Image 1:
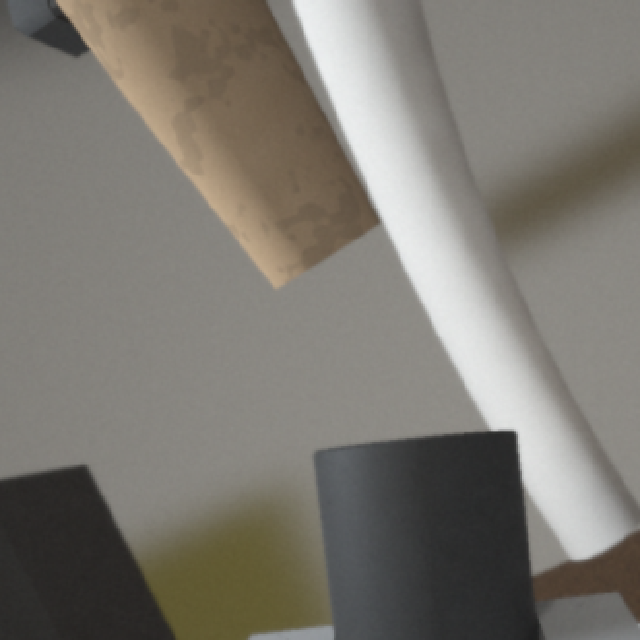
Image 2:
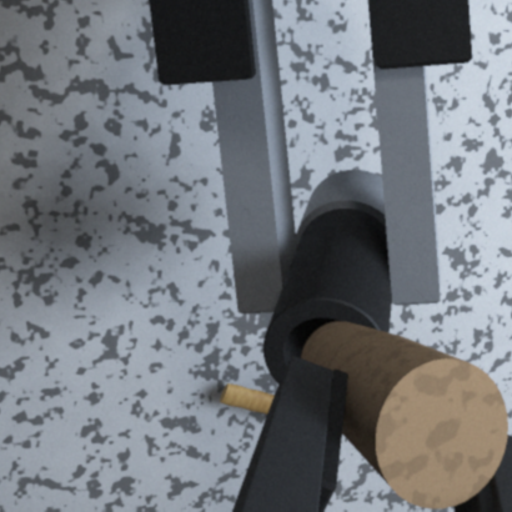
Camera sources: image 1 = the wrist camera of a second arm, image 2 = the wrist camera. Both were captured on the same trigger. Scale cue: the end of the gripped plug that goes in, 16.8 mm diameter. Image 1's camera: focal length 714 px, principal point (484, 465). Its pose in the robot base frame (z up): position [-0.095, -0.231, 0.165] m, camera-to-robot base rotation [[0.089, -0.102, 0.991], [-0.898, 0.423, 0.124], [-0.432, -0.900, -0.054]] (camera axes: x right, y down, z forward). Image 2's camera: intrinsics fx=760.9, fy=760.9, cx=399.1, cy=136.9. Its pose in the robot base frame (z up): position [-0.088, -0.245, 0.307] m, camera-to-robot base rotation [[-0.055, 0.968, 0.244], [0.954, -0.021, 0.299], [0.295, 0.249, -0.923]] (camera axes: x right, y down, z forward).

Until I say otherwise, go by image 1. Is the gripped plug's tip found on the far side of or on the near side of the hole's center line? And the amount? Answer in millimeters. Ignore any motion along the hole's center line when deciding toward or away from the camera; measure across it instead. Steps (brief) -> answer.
Image 1: leading end at (328, 255), hole at (416, 440)
Image 2: leading end at (338, 360), hole at (324, 353)
Let g be the gap along the axis, d the offset away from image 1's camera, and s the offset to the right in image 1
s ≈ -7.9 mm
In image 1 it looks 21.4 mm out along the axis: 1.0 g - 0.02 d = 21.4
In image 2 it looks 0.7 mm out along the axis: 0.57 g + 0.76 d + 0.32 s = 0.7
Solving: g = 21.2 mm, d = -11.6 mm
Final answer: near side, 11.6 mm

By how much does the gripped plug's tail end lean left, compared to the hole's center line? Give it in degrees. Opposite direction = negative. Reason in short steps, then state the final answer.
Leading end at (328, 255)
20 mm back along its center line: (214, 77)
If it were straight, that would be at (308, 74)
The difference has a component of 87.7 px left
At about 9.74 px/mm, that's 87.7 / 9.74 = 9.0 mm
Its tail end leans asin(9.0 / 20) = 27° that way, so its leading end points right
Final answer: 27

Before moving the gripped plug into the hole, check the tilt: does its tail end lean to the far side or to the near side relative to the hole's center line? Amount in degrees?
near side, 19°

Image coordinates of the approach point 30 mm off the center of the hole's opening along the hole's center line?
(390, 207)

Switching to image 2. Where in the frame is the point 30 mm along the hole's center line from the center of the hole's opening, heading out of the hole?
(301, 455)

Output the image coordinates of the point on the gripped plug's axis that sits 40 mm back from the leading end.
(427, 421)

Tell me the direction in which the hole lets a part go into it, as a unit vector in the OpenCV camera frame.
[0.04, -0.31, 0.95]

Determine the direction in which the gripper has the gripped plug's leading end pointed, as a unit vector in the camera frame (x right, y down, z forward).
[-0.36, 0.08, 0.93]

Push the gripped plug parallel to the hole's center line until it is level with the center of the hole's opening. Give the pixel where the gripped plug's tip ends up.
(350, 299)

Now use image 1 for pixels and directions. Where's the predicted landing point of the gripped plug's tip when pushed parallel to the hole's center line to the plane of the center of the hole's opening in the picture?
(349, 444)

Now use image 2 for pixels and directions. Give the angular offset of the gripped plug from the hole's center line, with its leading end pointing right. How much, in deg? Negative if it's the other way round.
-18

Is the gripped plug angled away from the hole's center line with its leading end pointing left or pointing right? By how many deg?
left, 18°

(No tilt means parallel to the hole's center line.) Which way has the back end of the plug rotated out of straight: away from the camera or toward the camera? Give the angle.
Toward the camera, 27°
